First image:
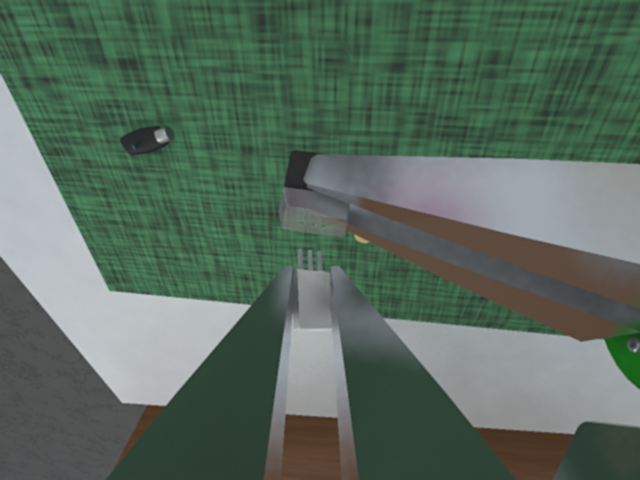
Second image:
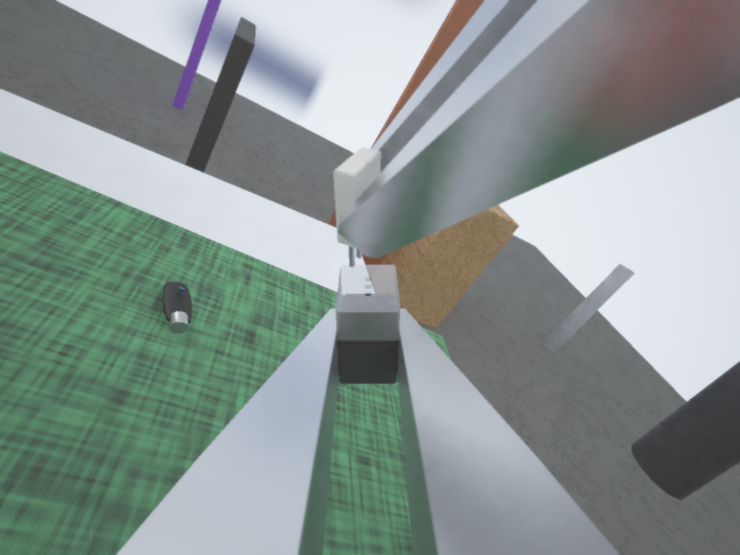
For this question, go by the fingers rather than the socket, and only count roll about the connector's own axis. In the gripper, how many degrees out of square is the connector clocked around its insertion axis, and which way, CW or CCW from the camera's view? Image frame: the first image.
27° CW
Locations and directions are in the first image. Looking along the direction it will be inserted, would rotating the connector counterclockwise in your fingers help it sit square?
Yes
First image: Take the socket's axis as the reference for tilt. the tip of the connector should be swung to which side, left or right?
right
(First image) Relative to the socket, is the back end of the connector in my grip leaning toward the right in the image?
Yes
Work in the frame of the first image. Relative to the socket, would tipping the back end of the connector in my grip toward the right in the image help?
No
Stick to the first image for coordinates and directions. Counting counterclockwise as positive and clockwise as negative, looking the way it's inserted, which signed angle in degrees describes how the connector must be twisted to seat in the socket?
28°
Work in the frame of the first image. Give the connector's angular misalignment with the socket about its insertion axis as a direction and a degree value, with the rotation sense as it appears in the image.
clockwise 28 deg
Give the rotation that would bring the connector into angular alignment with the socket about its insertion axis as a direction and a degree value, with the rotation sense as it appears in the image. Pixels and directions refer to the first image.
anticlockwise 28 deg
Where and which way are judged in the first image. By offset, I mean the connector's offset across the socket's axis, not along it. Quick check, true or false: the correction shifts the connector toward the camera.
True
